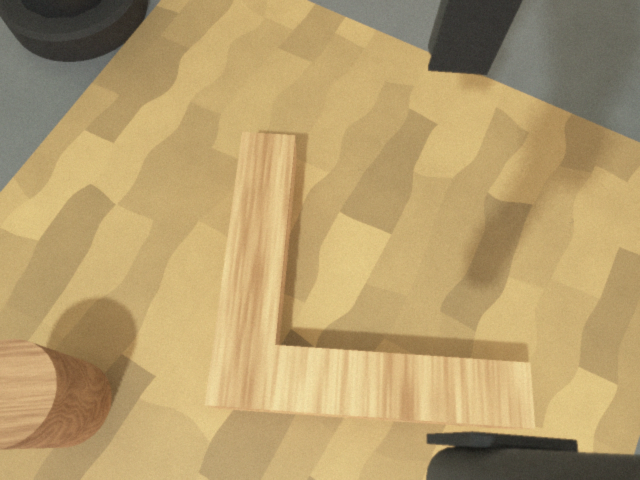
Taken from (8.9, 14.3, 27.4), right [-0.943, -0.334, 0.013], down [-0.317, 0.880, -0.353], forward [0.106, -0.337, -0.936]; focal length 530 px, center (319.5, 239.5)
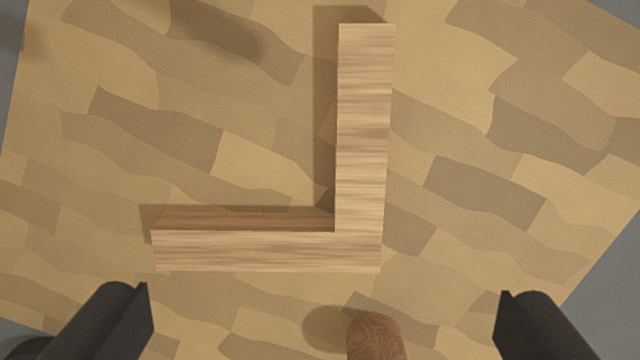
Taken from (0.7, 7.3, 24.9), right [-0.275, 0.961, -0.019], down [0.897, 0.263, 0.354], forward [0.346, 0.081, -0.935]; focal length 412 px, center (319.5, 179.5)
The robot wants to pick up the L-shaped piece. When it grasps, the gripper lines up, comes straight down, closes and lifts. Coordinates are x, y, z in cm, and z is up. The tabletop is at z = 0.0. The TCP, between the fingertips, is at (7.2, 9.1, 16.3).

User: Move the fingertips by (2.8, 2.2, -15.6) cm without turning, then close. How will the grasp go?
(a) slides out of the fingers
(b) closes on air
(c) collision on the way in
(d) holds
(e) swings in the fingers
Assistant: d

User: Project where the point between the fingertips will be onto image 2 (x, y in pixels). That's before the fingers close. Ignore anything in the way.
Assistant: (346, 193)

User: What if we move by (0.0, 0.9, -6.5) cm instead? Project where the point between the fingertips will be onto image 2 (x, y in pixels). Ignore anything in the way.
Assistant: (345, 210)

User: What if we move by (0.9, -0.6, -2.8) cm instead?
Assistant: (298, 270)

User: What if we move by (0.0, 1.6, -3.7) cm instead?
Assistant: (368, 250)

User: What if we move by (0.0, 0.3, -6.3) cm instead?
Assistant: (332, 208)
